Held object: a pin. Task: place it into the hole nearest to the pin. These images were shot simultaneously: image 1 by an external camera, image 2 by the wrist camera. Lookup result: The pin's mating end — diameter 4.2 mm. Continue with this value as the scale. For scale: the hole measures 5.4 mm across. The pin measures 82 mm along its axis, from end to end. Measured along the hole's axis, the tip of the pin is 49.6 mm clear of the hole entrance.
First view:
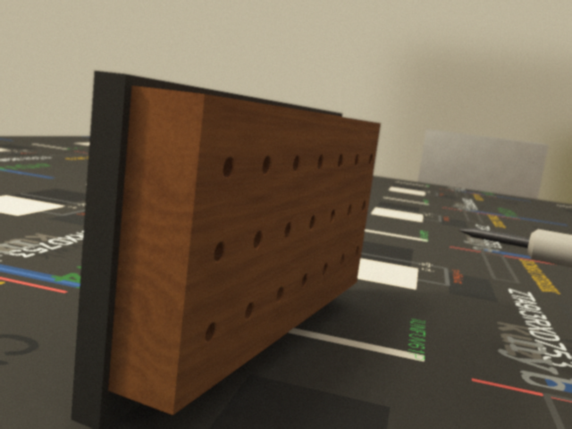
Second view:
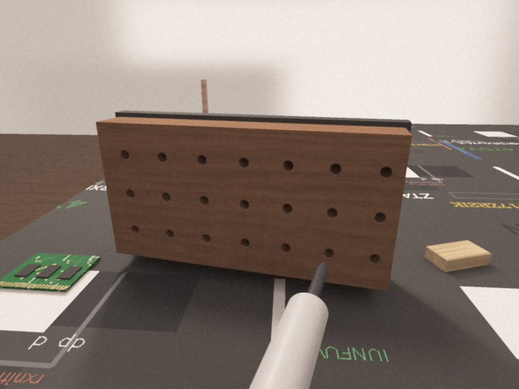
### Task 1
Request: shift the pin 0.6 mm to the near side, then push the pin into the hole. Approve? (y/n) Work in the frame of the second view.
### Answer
No. That move goes the wrong way. Tilt the pin's tail end 5.8° right, pivoting on its tip. Move the pin 0.6 mm to the far side. Then push it straight in.
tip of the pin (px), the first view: (459, 230)
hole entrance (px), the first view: (349, 210)
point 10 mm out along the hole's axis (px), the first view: (370, 214)
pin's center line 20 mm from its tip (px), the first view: (507, 239)
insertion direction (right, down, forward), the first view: [-0.91, -0.18, 0.38]
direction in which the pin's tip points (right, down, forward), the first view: [-0.86, -0.18, 0.48]
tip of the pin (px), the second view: (325, 261)
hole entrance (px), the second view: (332, 213)
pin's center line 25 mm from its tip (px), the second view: (311, 299)
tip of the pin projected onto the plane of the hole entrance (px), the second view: (332, 212)
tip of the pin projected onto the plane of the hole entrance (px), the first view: (349, 209)
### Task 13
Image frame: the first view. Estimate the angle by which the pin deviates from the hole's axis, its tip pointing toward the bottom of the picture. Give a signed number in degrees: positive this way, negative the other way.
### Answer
-0.3
